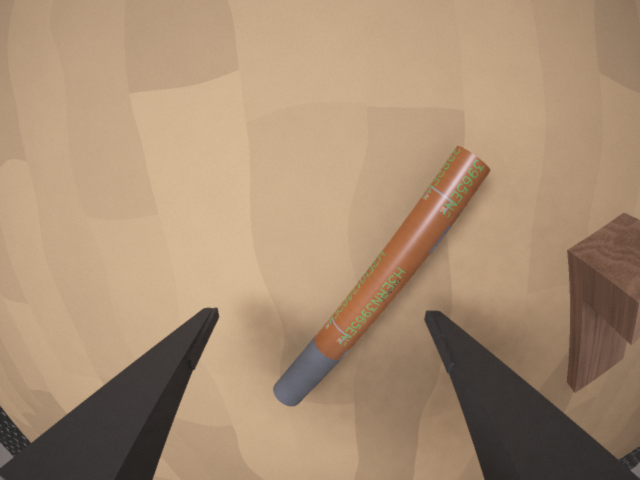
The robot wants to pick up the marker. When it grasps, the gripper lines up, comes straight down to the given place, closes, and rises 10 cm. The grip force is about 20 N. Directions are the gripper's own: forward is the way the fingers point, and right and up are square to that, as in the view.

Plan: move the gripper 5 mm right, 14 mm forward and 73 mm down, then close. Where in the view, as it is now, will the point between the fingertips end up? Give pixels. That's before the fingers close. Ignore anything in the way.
(330, 409)

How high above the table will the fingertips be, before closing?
8 mm

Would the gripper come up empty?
Yes.

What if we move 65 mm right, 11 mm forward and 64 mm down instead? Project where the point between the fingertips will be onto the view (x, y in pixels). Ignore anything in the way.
(441, 396)

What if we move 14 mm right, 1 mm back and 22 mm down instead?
(356, 361)
